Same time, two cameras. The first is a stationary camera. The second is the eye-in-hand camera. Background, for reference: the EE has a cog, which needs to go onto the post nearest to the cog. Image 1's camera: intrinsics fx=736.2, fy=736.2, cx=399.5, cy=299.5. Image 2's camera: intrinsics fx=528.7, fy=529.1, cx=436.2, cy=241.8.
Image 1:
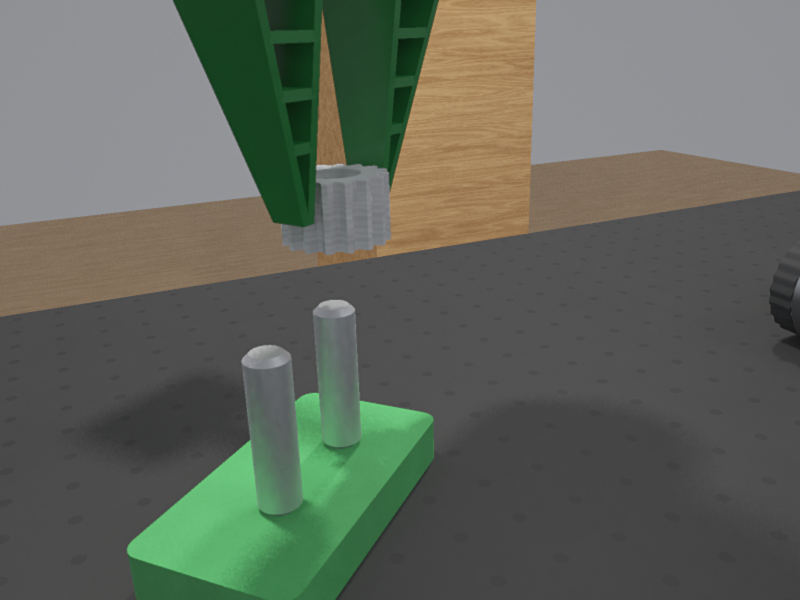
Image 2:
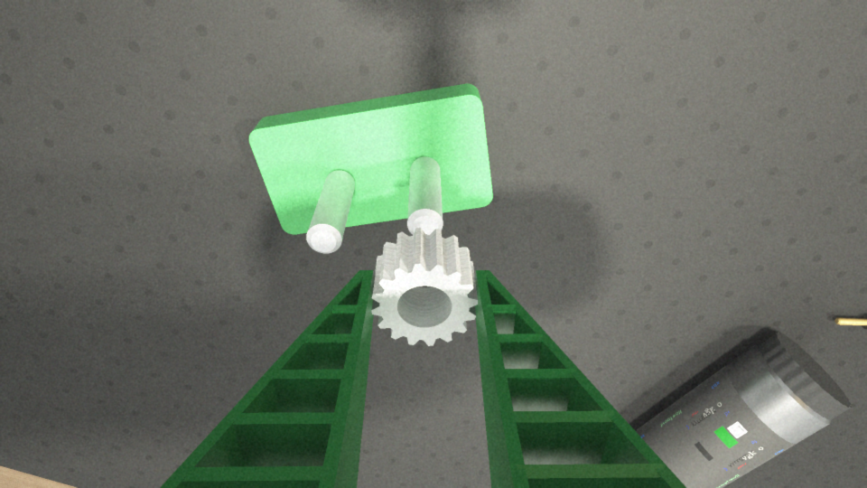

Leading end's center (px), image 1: (336, 239)
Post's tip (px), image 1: (333, 304)
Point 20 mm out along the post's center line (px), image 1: (329, 244)
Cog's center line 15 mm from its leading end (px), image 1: (334, 190)
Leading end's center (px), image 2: (424, 268)
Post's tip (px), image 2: (425, 227)
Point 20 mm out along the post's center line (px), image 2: (425, 257)
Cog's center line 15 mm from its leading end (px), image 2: (424, 296)
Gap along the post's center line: 22.0 mm
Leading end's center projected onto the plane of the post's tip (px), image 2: (424, 233)
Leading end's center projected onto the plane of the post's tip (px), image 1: (340, 306)
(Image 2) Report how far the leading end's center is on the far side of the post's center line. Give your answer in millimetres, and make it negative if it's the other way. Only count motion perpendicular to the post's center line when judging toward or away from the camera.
3.0
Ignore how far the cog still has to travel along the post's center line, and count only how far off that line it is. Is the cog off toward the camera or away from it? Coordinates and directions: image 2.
away
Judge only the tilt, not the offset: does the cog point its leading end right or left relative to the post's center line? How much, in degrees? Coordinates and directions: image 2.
0.0 deg
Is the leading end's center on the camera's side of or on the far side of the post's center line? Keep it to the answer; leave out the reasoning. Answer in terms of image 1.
Camera's side
